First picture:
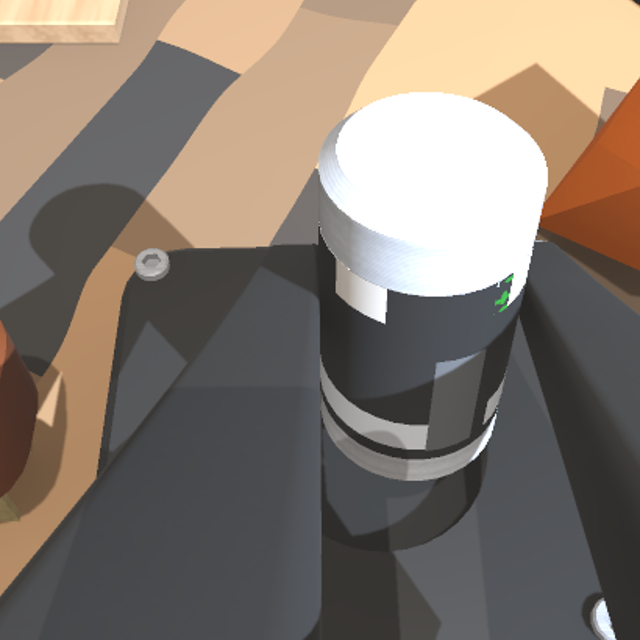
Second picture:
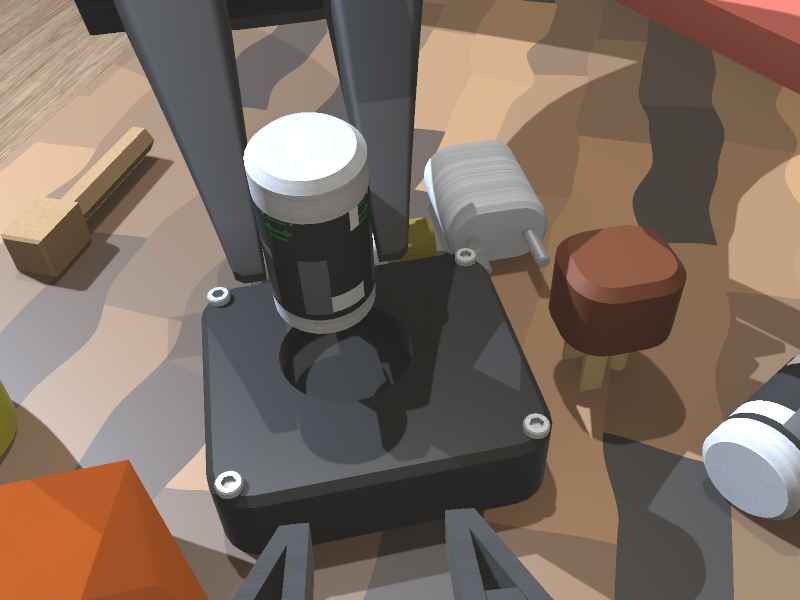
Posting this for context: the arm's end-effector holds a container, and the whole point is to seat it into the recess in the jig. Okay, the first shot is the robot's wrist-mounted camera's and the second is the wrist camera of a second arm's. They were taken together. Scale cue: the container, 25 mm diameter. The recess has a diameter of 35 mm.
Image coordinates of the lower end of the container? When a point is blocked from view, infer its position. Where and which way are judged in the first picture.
(406, 410)
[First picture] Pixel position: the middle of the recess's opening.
(379, 441)
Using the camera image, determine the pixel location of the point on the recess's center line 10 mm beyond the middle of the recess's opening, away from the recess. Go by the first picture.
(381, 414)
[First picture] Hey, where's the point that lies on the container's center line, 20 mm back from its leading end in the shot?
(415, 321)
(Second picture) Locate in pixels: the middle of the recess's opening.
(345, 350)
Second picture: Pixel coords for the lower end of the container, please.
(325, 298)
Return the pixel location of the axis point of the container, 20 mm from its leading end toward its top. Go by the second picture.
(318, 243)
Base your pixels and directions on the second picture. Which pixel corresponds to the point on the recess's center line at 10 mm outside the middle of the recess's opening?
(342, 323)
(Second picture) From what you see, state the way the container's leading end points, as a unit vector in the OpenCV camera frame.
[0.01, 0.62, 0.78]
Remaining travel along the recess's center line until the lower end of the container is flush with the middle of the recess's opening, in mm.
16.8 mm
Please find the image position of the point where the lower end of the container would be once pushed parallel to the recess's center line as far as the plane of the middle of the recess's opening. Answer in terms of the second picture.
(332, 344)
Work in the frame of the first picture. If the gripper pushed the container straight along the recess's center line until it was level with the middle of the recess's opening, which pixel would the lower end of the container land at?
(400, 458)
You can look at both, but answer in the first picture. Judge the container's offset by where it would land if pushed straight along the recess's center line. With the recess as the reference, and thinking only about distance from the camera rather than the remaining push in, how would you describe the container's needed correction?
Further from the camera
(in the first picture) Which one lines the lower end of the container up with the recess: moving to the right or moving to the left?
left
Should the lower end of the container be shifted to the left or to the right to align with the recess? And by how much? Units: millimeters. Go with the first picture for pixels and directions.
left, 3.7 mm
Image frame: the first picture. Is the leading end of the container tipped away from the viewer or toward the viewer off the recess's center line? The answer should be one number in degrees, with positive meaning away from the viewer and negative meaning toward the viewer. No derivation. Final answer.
-8.3
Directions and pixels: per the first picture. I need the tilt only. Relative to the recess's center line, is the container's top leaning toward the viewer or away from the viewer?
away
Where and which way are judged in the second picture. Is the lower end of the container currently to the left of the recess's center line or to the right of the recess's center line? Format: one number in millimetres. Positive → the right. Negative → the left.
-3.4
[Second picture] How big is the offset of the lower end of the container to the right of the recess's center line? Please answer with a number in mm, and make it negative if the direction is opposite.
-3.4
